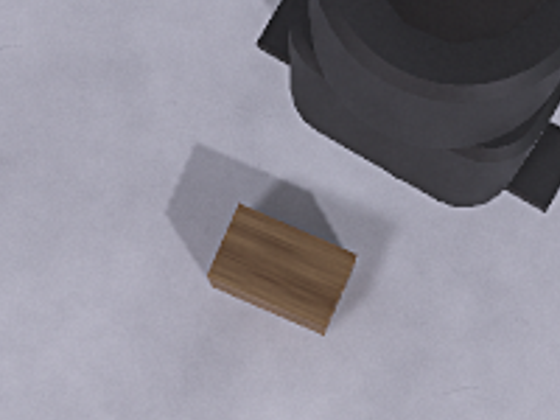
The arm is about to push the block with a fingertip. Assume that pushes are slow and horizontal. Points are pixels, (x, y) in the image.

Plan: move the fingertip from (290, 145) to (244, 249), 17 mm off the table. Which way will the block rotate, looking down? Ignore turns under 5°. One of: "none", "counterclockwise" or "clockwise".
counterclockwise
